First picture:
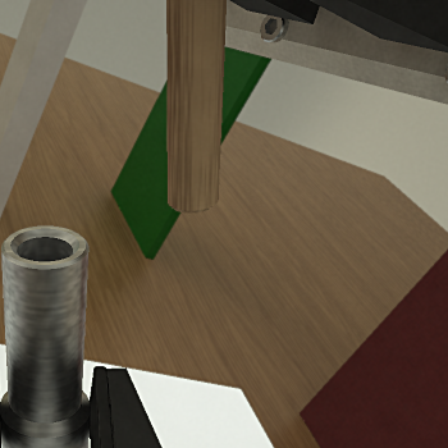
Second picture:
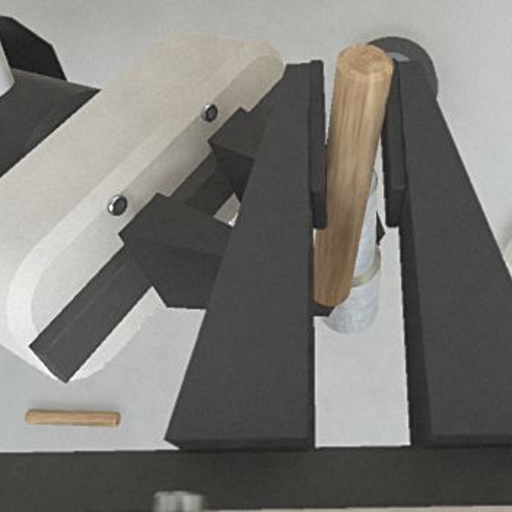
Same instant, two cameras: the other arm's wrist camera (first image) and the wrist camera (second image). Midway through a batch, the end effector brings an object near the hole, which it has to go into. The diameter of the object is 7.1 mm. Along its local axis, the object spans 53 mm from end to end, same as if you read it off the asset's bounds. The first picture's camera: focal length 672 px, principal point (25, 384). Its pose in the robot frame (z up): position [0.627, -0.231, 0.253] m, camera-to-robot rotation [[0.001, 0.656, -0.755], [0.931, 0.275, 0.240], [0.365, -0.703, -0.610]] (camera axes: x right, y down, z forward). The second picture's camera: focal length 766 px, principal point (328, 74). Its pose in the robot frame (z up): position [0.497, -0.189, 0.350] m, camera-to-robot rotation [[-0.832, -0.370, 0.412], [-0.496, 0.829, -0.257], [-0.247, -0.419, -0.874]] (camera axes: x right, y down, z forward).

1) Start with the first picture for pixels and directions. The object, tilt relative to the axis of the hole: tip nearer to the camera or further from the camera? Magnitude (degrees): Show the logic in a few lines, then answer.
If it were straight, the object would be seen about 66° from end-on
It's seen about 67° from end-on
Its tail end leans 67 - 66 = 1° further from the camera, so its tip points nearer to the camera
So: nearer, 1 degree
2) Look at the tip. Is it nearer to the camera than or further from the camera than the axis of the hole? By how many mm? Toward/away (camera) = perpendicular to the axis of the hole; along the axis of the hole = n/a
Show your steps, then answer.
The first picture: tip at (192, 205), hole at (44, 244)
The second picture: tip at (329, 289), hole at (347, 178)
Let g be the gap along the axis, d the offset away from the first picture's camera, and s the offset to the right in the first picture
s ≈ 20.0 mm
In the first picture it looks 5.4 mm out along the axis: 0.88 g + 0.47 d - 0.06 s = 5.4
In the second picture it looks -18.8 mm out along the axis: 0.59 g - 0.53 d - 0.61 s = -18.8
Solving: g = 0.5 mm, d = 13.0 mm
So: further, 13.0 mm
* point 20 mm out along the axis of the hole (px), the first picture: (44, 87)
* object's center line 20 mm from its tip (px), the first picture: (195, 55)
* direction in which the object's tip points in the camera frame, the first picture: [0.13, 0.80, 0.59]
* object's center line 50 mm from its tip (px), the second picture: (363, 73)
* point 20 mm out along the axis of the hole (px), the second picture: (347, 110)
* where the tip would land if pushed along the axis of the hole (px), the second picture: (329, 291)
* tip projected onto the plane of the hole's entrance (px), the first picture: (192, 208)
